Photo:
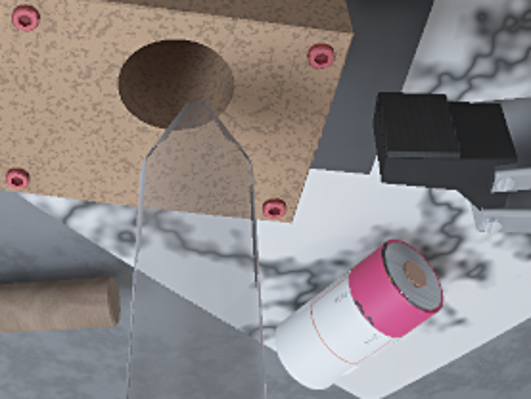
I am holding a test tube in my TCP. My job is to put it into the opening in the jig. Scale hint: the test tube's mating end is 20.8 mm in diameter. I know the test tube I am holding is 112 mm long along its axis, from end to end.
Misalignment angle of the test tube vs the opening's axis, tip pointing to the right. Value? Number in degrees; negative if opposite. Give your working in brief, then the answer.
Tip at [197, 109]
50 mm back along its center line: [196, 311]
If it were straight, that would be at [197, 310]
The difference has a component of 1.0 px to the left
At about 6.28 px/mm, that's 1.0 / 6.28 = 0.2 mm
Its rear end leans asin(0.2 / 50) = 0° that way
So: 0
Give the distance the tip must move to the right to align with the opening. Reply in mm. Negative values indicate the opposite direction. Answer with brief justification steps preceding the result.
Tip at [197, 109], opening at [175, 86]
Gap along the axis ≈ 5.9 mm
Pushed straight in, it lands at [197, 90]
Its miss has a component of 21.2 px to the right
Scale that way ≈ 4.9 px/mm
Offset = 21.2 / 4.9 = 4.3 mm
So: -4.3
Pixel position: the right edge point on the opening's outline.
[234, 87]
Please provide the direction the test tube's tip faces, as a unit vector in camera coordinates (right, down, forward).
[0.00, -0.59, 0.81]
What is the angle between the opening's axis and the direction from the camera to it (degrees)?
39
